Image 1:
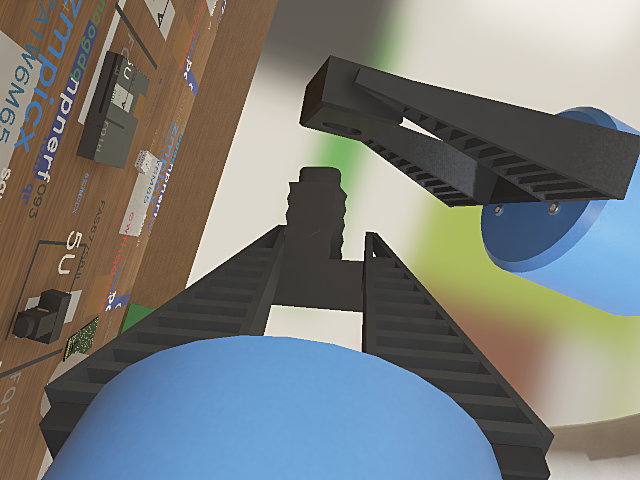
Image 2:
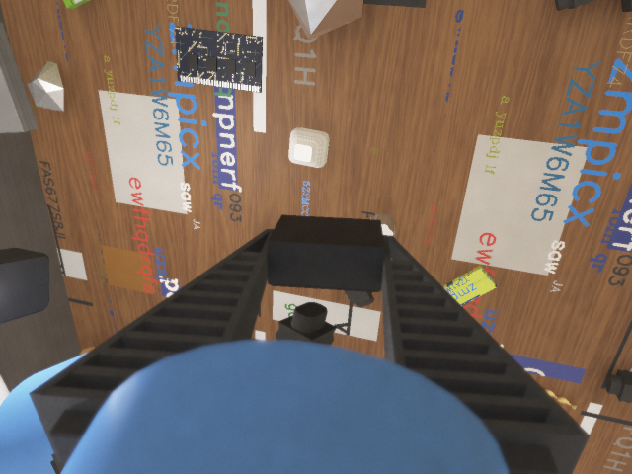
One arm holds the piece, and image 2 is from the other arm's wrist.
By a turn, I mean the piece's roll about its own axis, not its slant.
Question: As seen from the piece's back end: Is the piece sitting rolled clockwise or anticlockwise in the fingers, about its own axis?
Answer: anticlockwise
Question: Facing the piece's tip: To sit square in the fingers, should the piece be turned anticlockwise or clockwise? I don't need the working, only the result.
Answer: anticlockwise
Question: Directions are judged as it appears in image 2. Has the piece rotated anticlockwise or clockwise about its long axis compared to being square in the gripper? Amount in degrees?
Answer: 14 degrees clockwise
